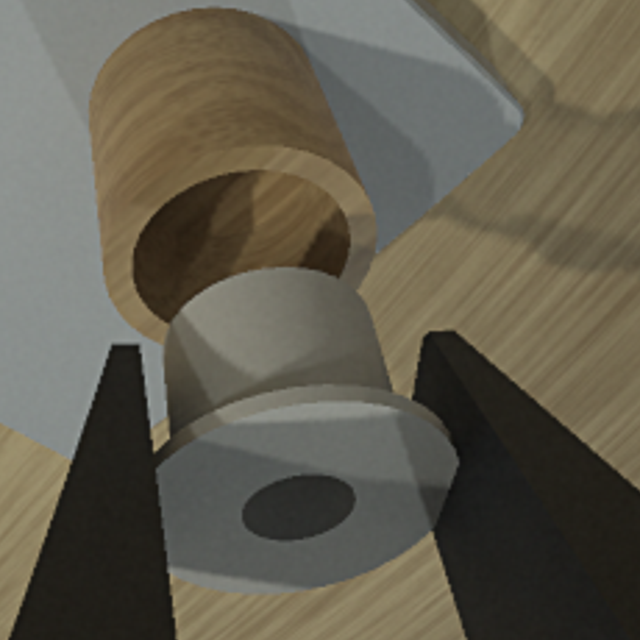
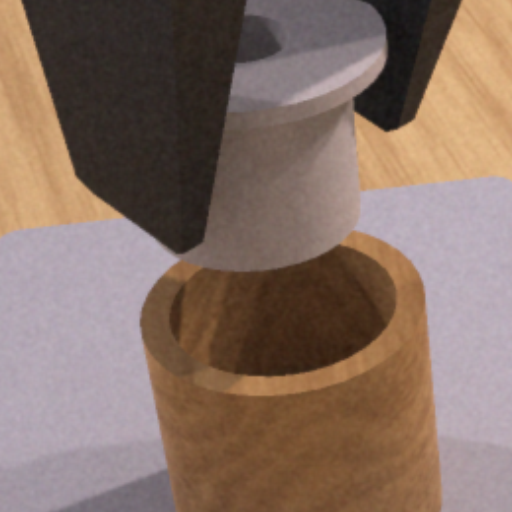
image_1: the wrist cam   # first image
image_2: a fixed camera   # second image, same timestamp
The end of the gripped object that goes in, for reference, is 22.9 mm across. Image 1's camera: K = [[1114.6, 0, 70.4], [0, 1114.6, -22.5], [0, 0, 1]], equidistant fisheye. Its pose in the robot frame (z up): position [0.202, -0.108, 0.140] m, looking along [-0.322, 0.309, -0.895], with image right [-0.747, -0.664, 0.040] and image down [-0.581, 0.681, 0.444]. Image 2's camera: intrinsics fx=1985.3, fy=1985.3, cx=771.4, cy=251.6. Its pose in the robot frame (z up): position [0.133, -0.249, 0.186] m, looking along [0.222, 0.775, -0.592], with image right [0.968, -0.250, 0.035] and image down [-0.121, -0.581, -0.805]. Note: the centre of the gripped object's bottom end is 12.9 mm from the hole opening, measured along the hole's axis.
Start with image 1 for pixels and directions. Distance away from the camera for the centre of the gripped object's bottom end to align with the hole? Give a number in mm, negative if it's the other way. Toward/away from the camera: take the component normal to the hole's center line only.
-2
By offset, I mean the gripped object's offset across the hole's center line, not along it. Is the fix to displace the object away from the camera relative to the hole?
No
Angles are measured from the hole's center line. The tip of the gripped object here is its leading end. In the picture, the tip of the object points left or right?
right
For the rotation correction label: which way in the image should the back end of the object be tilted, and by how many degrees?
Right, 2°
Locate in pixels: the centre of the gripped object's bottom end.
(268, 346)
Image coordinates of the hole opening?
(242, 259)
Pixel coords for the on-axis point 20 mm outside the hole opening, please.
(273, 385)
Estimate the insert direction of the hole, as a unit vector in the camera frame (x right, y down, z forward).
[-0.04, -0.44, 0.89]
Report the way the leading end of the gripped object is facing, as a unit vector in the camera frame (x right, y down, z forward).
[0.00, -0.45, 0.89]
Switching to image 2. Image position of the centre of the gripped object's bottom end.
(256, 212)
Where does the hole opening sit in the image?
(284, 305)
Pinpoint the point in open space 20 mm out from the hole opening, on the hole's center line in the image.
(264, 160)
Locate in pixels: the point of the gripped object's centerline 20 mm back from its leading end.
(239, 54)
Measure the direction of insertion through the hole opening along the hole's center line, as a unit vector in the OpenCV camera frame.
[-0.04, 0.80, 0.59]
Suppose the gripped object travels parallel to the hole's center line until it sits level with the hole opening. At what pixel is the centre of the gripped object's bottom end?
(269, 304)
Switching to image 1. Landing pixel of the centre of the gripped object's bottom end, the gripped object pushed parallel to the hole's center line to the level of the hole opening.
(248, 267)
